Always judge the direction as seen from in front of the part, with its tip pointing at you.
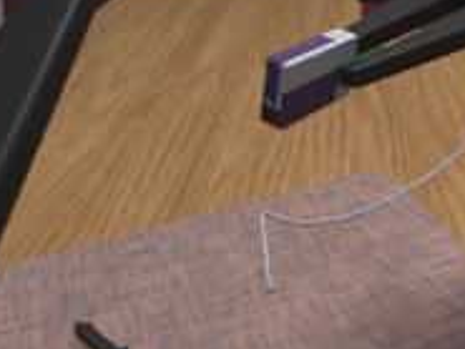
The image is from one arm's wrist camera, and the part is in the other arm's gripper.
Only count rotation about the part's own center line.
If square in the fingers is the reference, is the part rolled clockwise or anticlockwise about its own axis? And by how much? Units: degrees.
clockwise, 11 degrees
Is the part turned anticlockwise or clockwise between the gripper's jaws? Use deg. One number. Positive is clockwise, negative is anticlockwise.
11
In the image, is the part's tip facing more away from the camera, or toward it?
toward
